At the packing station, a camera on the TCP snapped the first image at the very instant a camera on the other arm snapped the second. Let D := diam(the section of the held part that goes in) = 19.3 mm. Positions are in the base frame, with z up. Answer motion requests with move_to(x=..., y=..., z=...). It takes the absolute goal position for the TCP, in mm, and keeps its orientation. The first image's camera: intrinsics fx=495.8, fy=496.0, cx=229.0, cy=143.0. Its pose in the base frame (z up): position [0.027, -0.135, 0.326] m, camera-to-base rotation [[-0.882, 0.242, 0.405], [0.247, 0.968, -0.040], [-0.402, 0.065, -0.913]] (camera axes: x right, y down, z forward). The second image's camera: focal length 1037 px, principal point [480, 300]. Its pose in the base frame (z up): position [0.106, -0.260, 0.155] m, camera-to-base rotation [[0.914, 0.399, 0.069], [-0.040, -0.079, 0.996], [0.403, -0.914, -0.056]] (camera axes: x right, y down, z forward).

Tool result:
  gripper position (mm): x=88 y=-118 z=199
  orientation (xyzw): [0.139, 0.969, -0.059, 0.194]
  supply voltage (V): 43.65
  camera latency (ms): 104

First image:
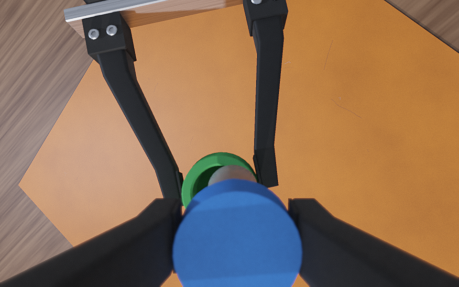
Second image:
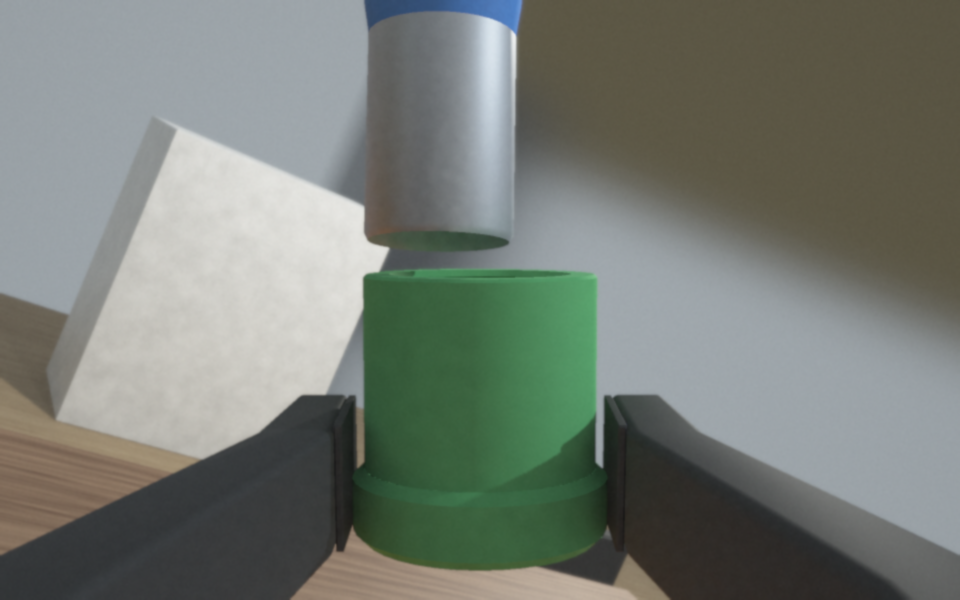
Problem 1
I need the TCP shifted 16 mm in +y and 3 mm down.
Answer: move_to(x=88, y=-102, z=196)

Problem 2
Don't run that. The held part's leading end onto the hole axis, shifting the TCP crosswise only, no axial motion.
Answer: move_to(x=93, y=-117, z=201)
